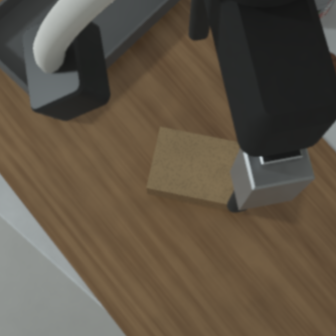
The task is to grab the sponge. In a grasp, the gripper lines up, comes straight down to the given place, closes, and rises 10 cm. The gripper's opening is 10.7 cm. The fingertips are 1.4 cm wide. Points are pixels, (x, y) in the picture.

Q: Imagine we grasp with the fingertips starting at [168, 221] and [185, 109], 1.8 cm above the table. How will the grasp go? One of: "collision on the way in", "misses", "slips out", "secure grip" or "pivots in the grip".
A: secure grip
